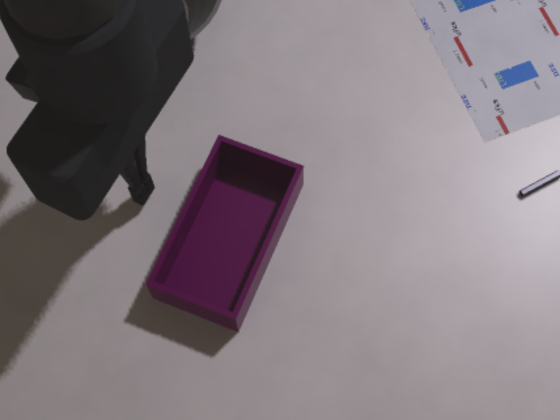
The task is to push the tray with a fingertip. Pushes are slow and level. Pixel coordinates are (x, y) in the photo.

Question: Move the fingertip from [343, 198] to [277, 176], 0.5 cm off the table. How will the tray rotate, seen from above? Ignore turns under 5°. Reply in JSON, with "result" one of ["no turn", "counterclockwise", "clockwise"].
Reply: {"result": "counterclockwise"}
